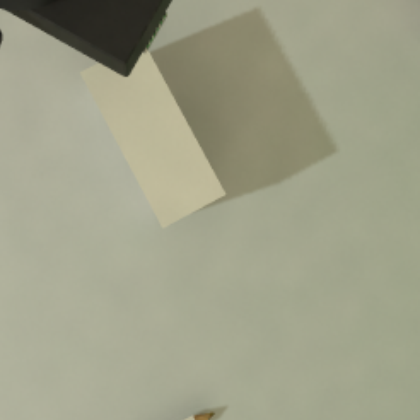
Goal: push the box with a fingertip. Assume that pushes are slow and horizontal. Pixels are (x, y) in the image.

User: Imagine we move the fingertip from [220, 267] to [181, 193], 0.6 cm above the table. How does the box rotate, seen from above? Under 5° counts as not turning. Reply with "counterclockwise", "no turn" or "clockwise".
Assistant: no turn
